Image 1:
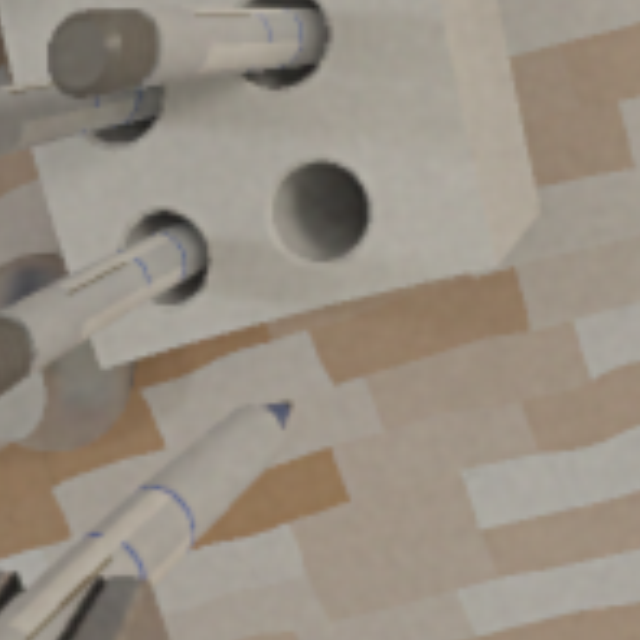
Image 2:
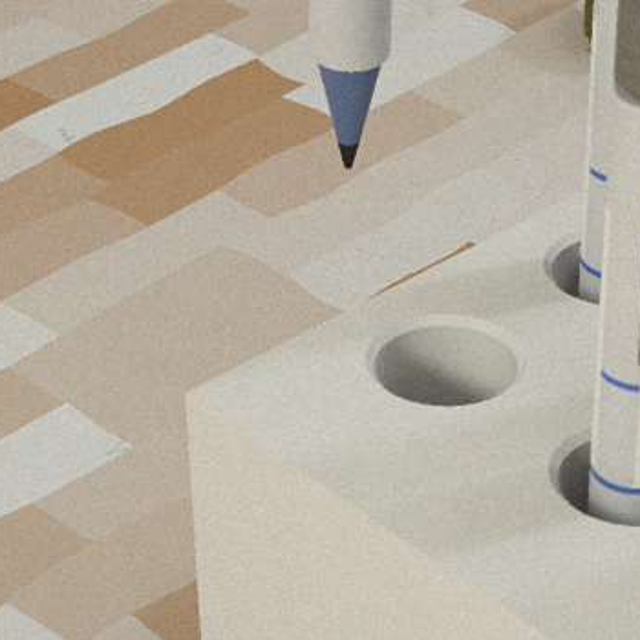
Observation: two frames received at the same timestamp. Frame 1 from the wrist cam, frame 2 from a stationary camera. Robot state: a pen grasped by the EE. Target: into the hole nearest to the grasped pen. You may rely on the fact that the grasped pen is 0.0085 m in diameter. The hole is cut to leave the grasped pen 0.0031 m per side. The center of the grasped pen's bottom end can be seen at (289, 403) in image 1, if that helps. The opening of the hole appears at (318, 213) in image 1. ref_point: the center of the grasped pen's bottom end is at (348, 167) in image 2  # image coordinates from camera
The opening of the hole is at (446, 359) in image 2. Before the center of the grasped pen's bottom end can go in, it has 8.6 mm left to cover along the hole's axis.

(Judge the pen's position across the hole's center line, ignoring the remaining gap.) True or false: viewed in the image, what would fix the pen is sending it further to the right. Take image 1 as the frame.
True

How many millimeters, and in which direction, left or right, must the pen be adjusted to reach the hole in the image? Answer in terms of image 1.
4.9 mm, right

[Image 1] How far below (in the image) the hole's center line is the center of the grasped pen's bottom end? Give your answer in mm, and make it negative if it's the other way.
25.2

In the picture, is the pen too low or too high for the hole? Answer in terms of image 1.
It's too low in the picture.

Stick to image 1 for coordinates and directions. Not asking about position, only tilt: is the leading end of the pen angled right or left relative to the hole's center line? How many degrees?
1° left

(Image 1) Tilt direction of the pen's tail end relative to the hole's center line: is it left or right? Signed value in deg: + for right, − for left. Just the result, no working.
1

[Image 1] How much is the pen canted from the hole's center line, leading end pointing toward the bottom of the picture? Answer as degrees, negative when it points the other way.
4

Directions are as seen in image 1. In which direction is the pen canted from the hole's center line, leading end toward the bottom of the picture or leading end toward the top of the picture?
down

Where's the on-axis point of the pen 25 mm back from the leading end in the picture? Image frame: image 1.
(221, 464)

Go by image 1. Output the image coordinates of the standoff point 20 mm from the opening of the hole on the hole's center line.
(265, 242)

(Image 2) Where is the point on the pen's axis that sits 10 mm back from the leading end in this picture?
(349, 87)

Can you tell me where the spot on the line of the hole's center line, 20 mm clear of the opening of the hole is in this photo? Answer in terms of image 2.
(448, 188)

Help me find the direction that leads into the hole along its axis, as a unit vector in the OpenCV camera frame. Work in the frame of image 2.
[-0.01, 0.80, 0.60]

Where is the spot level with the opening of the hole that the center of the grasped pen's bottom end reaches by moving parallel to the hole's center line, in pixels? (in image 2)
(349, 235)

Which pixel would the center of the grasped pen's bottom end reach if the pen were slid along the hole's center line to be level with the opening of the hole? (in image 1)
(309, 383)
